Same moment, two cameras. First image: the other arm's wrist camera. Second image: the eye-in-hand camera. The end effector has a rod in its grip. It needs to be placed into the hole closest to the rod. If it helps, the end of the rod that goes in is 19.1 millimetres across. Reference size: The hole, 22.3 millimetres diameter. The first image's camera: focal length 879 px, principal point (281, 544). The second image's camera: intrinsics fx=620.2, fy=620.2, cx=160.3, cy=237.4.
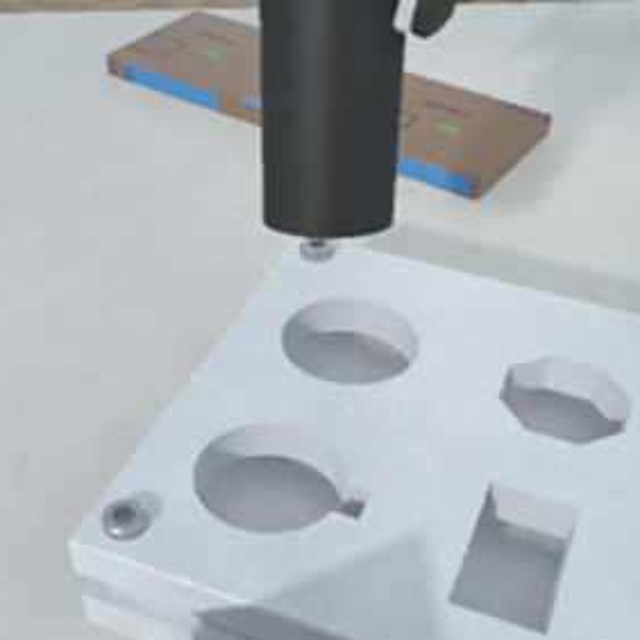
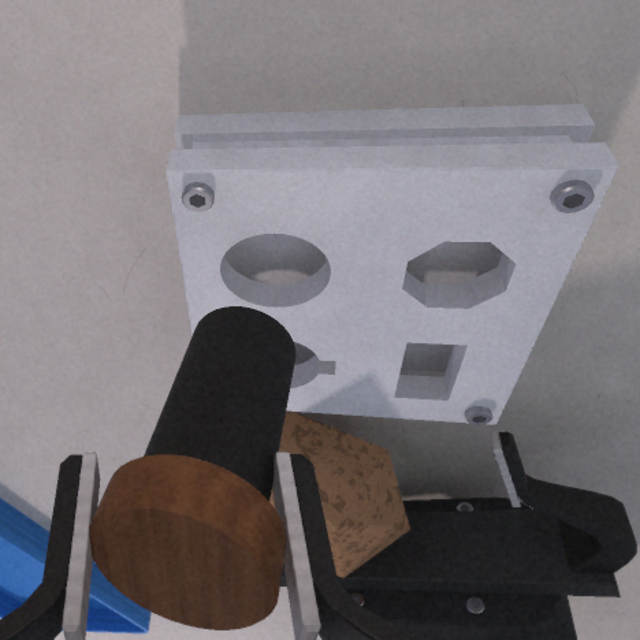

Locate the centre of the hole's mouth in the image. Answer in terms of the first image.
(349, 339)

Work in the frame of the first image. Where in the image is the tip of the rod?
(327, 220)

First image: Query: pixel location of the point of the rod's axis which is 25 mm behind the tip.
(333, 20)

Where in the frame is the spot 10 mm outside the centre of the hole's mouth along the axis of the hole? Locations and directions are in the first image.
(355, 285)

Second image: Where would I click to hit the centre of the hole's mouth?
(274, 272)

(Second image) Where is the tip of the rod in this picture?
(243, 348)

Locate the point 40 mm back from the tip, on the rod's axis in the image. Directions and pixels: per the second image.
(186, 545)

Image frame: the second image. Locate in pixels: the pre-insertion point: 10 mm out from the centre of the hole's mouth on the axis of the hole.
(273, 310)

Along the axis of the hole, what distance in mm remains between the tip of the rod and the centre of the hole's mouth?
19.4 mm

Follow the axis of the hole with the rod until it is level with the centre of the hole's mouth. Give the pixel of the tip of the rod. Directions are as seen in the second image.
(248, 270)

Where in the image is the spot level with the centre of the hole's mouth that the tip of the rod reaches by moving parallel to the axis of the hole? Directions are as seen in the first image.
(320, 330)

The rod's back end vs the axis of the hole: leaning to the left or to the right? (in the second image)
Left

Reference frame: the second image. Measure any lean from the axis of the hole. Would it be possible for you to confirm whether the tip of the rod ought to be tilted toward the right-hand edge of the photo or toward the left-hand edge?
It ought to be tilted toward the left-hand edge.

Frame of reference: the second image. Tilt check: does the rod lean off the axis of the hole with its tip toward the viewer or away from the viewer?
Away

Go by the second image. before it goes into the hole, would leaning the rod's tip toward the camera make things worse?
no
